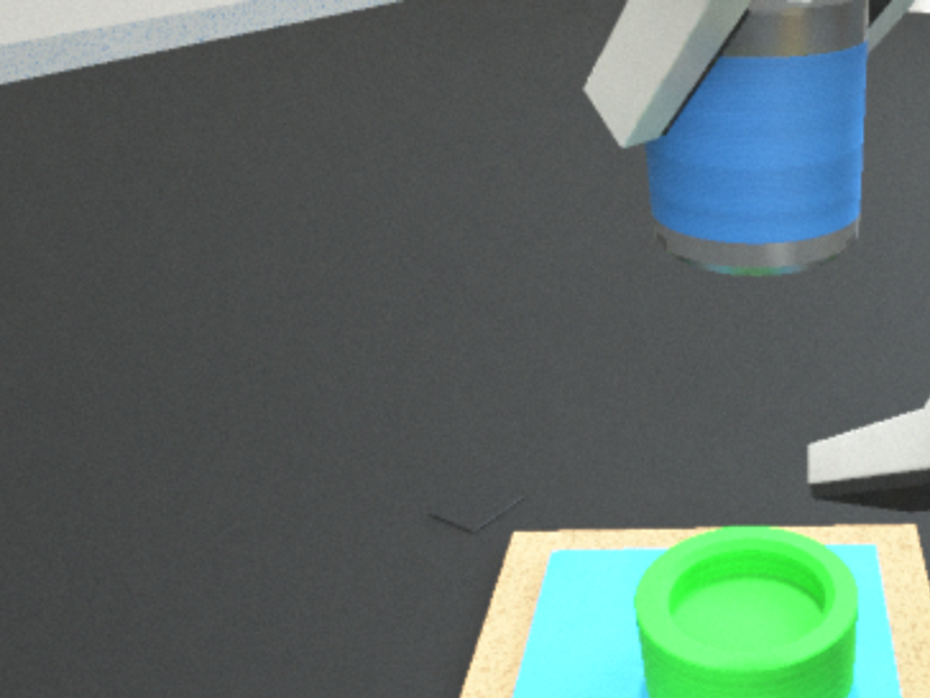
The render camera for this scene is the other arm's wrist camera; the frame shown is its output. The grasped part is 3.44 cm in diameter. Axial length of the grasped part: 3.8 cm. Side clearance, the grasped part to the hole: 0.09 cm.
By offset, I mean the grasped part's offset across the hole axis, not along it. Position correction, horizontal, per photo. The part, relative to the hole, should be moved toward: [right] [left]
Left
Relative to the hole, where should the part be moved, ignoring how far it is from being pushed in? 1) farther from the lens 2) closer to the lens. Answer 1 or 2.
1
